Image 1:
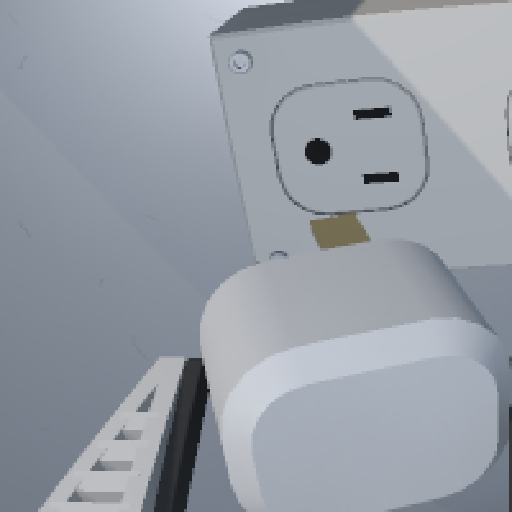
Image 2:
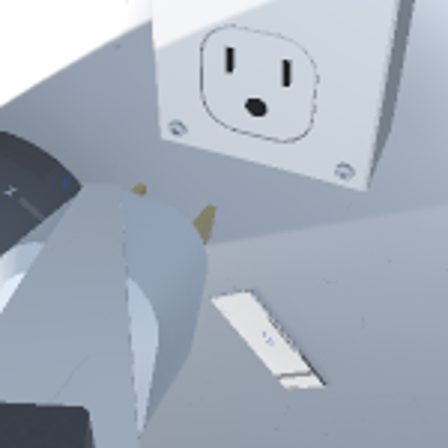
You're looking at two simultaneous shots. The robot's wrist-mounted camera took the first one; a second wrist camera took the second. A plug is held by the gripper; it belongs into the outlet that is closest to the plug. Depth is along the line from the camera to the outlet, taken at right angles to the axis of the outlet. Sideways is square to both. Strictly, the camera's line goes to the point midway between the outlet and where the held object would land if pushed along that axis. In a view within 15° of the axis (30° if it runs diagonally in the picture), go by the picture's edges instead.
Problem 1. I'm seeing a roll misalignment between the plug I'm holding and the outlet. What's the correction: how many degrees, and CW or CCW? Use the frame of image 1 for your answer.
4° CCW
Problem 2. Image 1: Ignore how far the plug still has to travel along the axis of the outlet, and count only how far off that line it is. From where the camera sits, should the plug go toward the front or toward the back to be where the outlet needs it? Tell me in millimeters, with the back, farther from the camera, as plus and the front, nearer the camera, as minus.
-0.9 mm
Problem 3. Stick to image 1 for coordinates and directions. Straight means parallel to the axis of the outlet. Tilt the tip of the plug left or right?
Right
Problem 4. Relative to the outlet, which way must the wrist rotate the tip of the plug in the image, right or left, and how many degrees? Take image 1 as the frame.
Right, 20 degrees
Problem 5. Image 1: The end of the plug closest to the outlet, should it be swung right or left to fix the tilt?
It should be swung right.
